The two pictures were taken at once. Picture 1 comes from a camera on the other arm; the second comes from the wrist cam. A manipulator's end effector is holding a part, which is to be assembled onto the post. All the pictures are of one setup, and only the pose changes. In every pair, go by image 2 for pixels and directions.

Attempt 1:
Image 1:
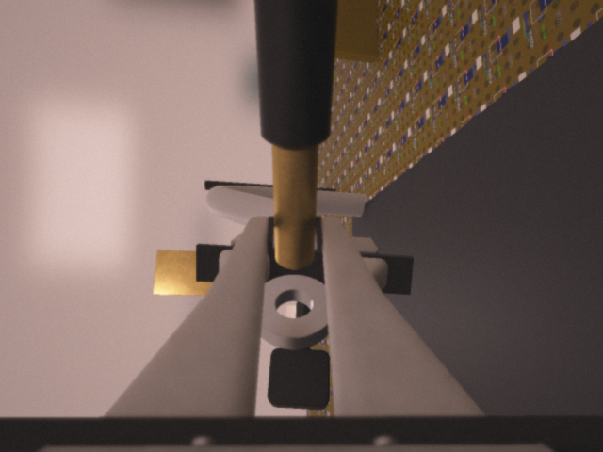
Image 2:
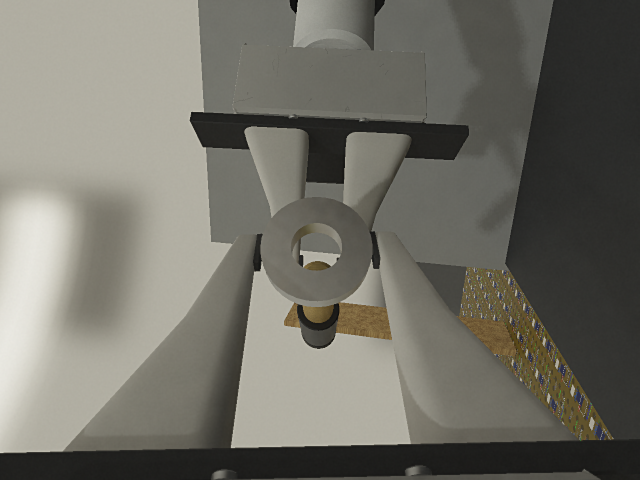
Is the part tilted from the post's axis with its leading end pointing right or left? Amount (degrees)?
0°
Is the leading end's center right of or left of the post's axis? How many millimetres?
0 mm
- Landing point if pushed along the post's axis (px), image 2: (317, 277)
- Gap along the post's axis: 25 mm

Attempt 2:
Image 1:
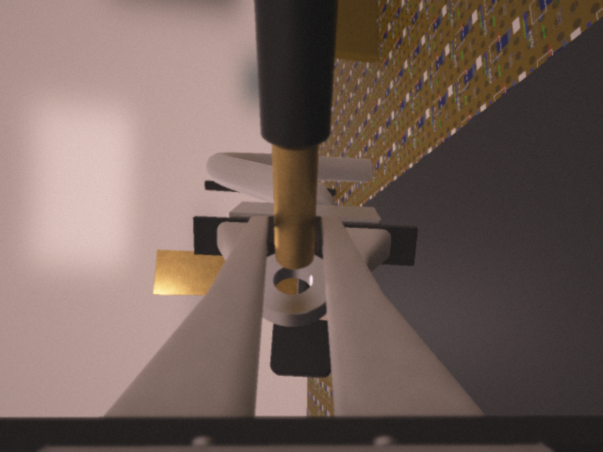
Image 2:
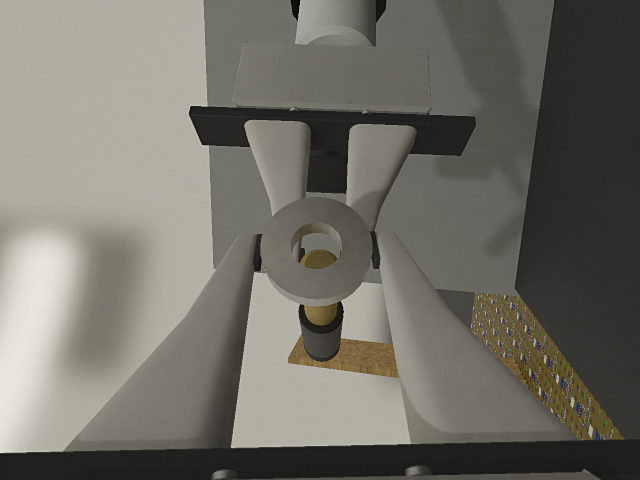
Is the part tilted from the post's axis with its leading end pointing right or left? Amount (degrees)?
Left, 1°
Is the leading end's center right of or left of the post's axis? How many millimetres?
Left, 1 mm
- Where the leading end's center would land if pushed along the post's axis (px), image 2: (317, 269)
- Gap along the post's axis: 12 mm

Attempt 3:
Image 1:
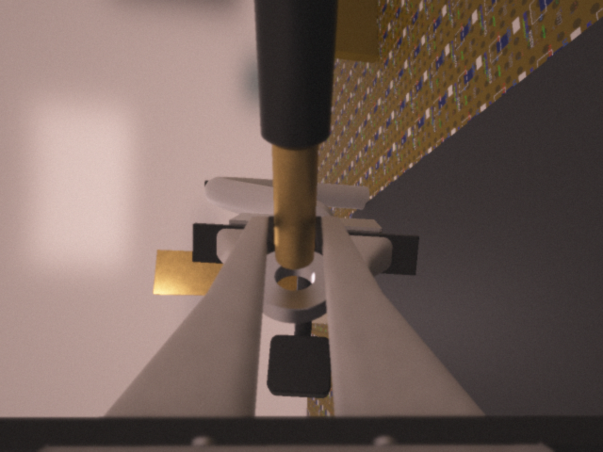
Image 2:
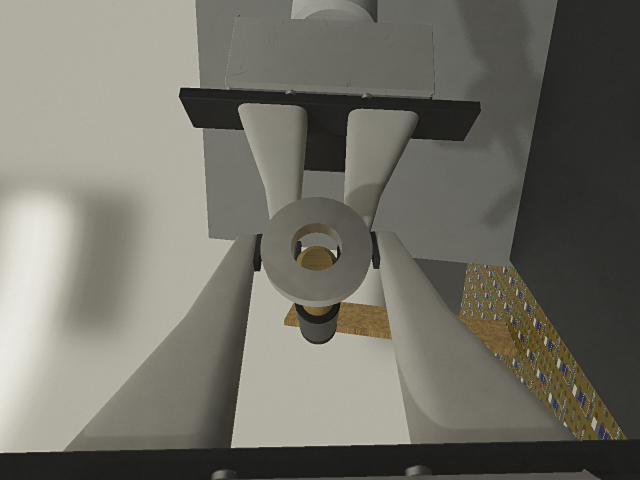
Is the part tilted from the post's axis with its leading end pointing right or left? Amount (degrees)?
0°
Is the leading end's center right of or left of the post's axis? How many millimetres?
0 mm
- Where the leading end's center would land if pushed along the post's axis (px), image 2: (316, 263)
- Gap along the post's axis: 9 mm

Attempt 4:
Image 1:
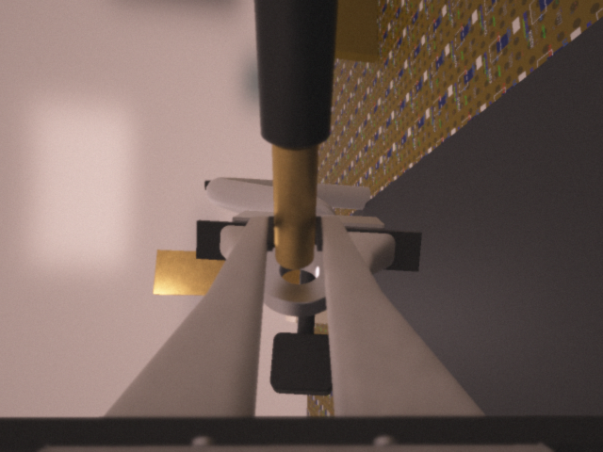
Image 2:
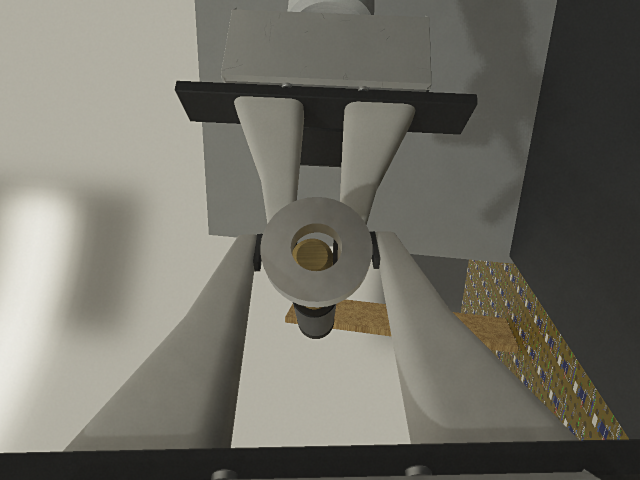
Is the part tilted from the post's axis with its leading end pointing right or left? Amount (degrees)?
0°
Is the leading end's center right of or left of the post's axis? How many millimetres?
Right, 2 mm
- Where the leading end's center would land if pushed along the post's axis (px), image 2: (316, 262)
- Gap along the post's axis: 7 mm
